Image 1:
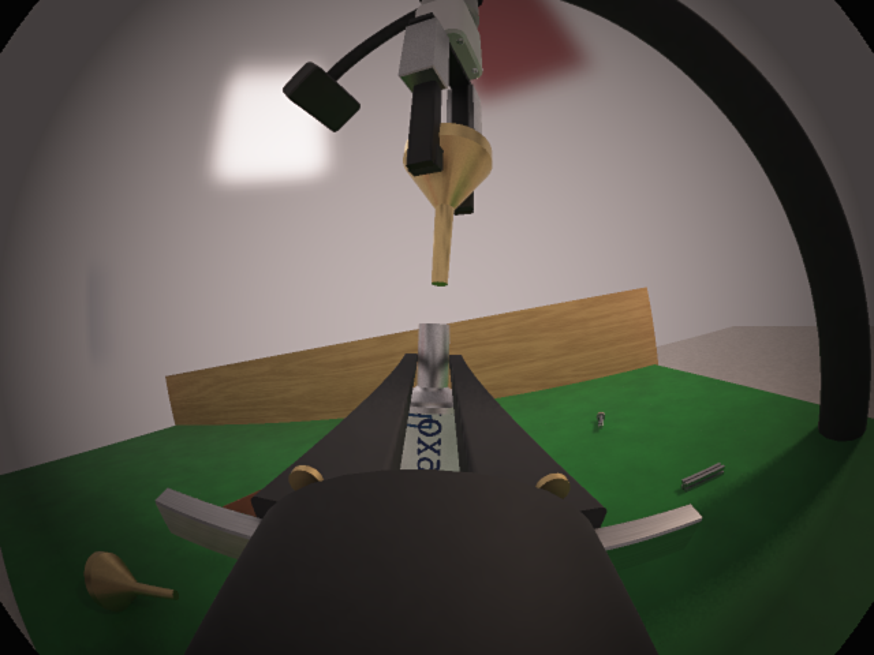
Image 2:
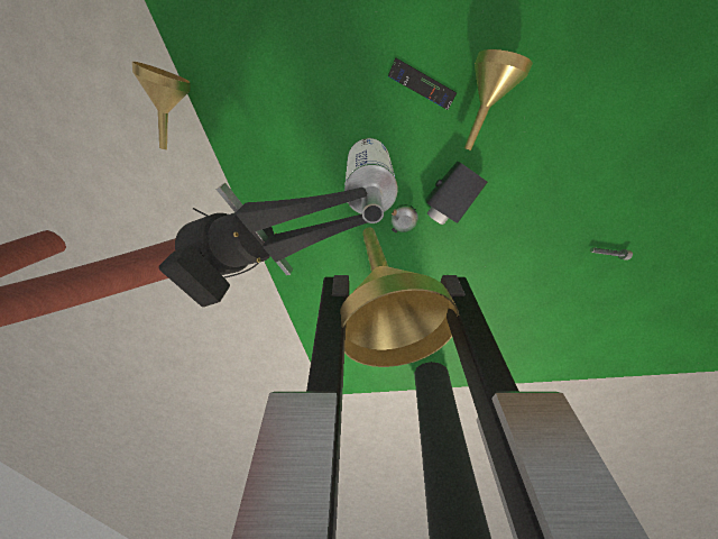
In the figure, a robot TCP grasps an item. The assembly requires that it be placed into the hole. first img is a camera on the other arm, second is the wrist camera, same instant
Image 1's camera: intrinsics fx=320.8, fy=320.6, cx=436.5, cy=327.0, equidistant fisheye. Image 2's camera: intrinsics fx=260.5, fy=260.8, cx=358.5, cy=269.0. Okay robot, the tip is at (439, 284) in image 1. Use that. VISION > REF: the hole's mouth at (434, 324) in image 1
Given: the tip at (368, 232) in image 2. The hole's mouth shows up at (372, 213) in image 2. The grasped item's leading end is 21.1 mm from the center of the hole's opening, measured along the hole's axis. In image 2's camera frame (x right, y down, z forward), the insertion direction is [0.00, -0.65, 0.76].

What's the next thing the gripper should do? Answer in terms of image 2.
Swing the item's tail end 8° left, pivoting on its tip. Move the item 4.1 mm right and 3.4 mm closer to the camera. Then push it straight in.
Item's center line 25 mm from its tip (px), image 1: (442, 241)
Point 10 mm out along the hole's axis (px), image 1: (435, 305)
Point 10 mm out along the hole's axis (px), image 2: (373, 220)
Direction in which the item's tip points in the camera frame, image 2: [-0.13, -0.63, 0.77]
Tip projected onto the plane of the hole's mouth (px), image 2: (367, 218)
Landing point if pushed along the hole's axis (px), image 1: (438, 324)
